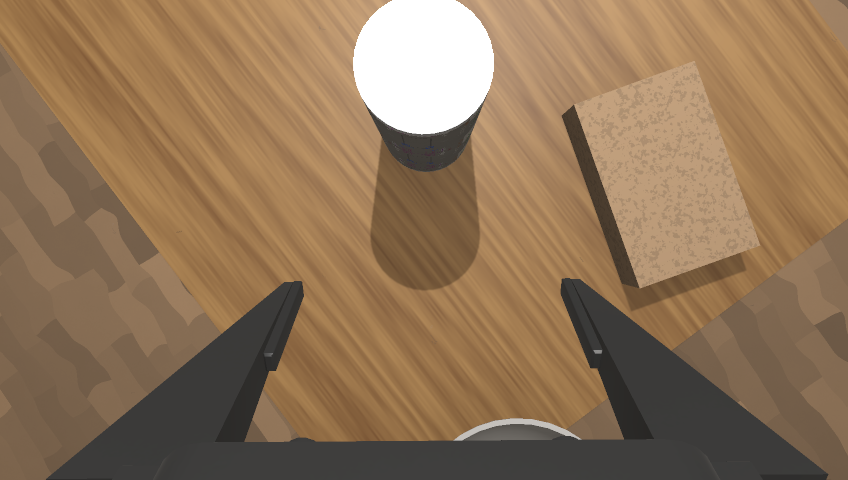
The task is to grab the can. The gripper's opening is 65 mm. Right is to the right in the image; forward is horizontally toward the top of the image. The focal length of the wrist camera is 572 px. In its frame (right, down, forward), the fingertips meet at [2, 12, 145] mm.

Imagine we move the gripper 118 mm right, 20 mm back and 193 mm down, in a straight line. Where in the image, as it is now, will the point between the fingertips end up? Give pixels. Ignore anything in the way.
[632, 289]

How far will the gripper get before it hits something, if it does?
All the way
